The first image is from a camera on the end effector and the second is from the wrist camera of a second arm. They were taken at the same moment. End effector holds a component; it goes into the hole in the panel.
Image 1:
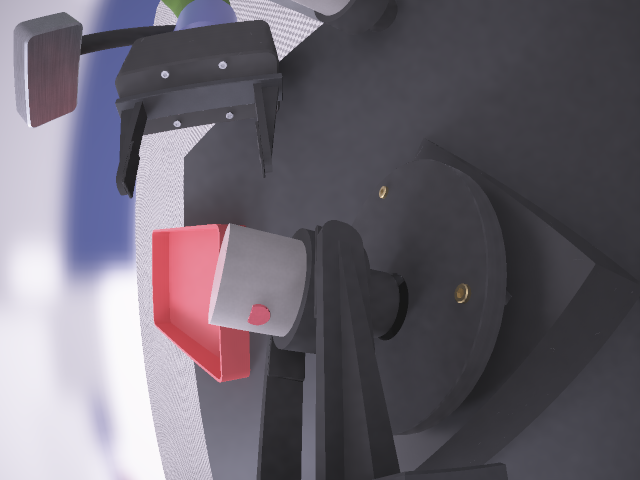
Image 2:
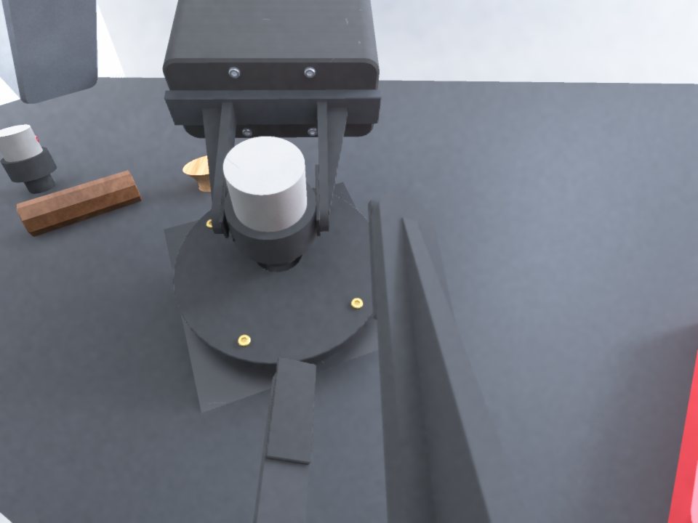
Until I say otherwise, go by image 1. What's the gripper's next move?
It's lined up and straight, so slide it straight in.
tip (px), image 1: [381, 305]
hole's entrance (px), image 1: [388, 306]
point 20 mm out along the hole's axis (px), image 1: [334, 296]
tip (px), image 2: [277, 247]
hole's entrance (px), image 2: [278, 251]
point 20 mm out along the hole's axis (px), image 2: [274, 225]
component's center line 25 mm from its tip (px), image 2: [272, 214]
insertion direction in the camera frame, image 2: [-0.03, 0.54, 0.84]
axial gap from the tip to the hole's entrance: 2.7 mm
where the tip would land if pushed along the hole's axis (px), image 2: [278, 251]
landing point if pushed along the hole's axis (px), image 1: [388, 306]

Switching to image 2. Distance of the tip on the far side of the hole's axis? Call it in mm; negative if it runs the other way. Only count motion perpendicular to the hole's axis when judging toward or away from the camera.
0.1
